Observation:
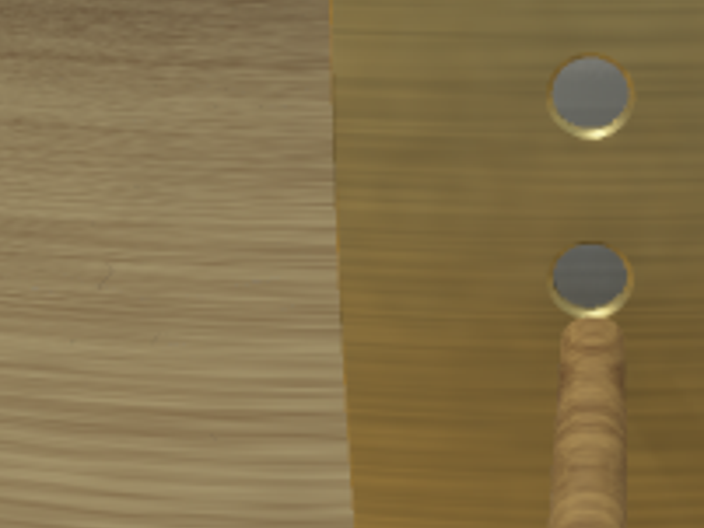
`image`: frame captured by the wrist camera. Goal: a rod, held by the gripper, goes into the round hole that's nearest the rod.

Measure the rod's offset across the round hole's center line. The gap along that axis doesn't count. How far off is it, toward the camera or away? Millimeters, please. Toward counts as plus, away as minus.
-5 mm
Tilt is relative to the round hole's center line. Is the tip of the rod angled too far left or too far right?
Too far right
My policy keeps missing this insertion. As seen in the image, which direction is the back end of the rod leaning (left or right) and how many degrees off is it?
Left, 2 degrees
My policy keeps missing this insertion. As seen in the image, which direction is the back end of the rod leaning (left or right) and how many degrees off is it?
Left, 2 degrees
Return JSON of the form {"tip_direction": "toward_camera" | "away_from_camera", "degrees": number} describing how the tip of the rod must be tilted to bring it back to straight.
{"tip_direction": "away_from_camera", "degrees": 13}
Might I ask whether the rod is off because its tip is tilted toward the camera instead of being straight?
Yes
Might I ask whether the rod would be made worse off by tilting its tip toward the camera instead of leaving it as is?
Yes
